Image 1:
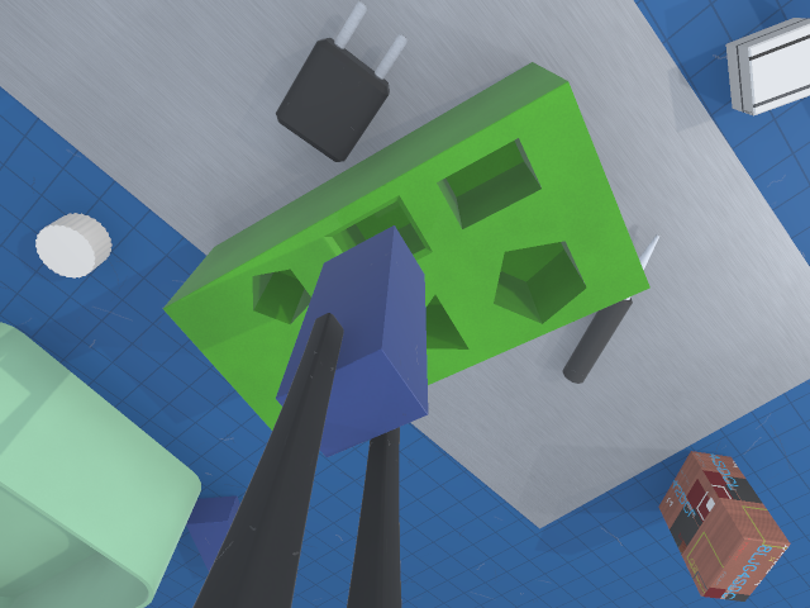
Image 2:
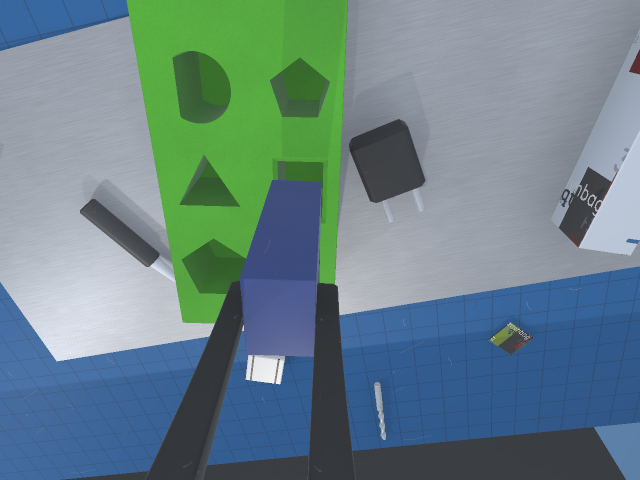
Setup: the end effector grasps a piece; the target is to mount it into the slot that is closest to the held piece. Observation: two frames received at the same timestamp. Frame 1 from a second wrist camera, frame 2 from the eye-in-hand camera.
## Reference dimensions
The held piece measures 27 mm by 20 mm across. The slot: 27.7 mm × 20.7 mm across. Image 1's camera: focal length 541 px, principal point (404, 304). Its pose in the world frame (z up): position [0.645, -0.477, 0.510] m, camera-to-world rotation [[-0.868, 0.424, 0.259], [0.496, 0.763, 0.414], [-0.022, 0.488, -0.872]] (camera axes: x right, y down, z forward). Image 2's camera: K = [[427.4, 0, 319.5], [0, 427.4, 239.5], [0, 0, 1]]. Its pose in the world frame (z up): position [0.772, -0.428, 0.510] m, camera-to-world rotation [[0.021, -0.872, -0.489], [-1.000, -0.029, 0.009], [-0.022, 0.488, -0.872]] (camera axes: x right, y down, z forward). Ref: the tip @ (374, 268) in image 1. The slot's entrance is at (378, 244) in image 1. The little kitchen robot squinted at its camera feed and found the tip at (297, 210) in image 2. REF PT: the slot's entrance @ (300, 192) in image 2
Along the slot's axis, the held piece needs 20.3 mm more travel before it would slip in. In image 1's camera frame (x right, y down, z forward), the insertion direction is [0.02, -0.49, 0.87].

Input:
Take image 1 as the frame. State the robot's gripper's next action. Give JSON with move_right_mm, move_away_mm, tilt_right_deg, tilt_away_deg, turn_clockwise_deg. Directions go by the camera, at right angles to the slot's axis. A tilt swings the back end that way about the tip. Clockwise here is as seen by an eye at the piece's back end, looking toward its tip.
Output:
{"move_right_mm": 0.0, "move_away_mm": -0.1, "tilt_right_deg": 0, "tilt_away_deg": 0, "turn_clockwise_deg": 0}
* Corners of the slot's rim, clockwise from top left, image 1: (331, 238), (397, 202), (425, 250), (361, 283)
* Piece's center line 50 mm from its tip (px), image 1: (360, 354)
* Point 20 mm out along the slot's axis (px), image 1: (374, 268)
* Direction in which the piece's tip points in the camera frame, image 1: [0.02, -0.49, 0.87]
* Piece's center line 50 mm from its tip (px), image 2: (286, 278)
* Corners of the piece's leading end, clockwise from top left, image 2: (272, 179), (321, 181), (320, 239), (274, 238)
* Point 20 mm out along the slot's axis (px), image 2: (297, 210)
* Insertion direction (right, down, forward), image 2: [0.02, -0.49, 0.87]
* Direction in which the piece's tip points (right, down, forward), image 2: [0.02, -0.49, 0.87]
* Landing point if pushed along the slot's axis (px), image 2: (300, 191)
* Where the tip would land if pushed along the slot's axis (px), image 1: (378, 244)

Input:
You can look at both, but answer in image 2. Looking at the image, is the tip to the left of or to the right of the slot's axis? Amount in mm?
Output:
0.0 mm
